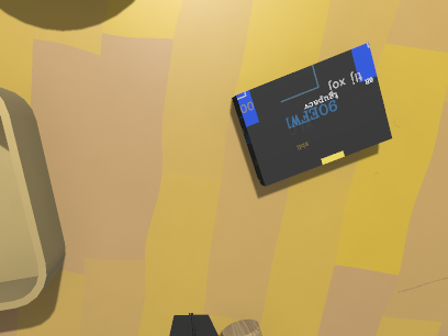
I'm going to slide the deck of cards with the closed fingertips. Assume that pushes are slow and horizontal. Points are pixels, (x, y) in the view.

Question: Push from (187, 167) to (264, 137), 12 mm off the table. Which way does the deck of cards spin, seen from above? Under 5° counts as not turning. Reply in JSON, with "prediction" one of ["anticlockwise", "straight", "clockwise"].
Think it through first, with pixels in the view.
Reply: In the view, it goes mostly right.
The center of mass is at (310, 117).
The push's line passes through the center of mass.
Pushing right, through the center of mass, slides it with almost no turn.
Answer: {"prediction": "straight"}
